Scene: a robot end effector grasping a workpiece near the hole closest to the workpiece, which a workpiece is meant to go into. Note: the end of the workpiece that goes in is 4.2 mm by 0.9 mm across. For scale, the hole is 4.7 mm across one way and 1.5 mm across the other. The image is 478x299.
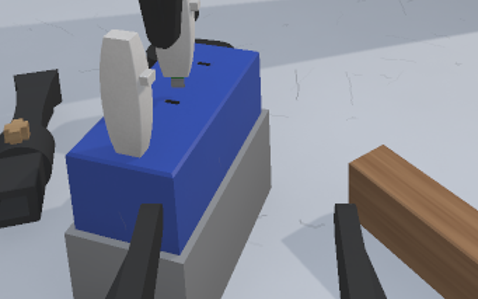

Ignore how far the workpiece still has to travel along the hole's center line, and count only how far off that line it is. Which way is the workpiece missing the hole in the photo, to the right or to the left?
It's missing it to the right.
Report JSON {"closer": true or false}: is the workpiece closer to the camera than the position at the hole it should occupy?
{"closer": false}
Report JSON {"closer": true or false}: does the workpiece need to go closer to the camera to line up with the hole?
{"closer": true}
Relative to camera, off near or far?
Far
